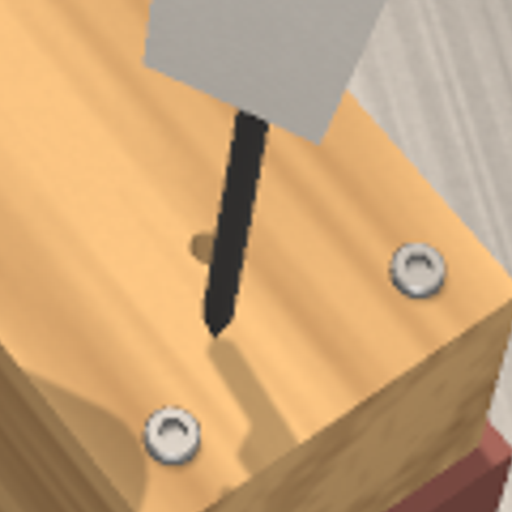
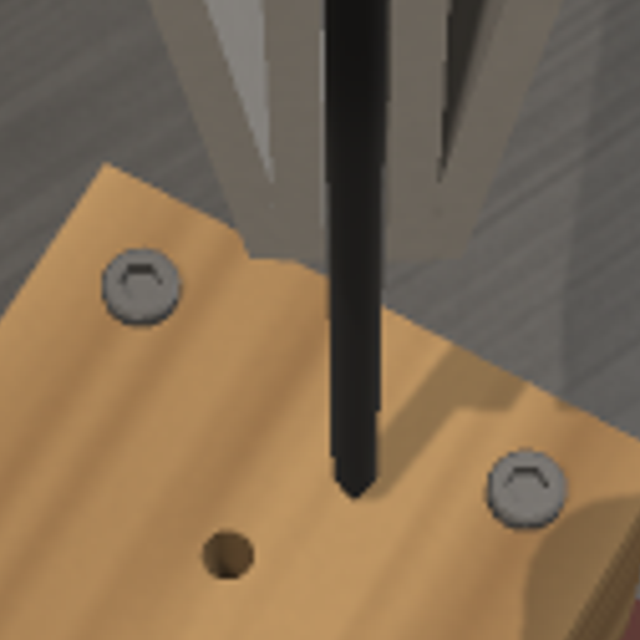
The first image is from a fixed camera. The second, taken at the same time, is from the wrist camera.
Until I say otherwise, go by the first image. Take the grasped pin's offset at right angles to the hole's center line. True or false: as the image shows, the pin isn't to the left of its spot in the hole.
True
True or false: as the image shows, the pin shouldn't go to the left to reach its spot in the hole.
False
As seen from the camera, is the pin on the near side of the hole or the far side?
near
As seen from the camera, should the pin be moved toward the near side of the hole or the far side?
far
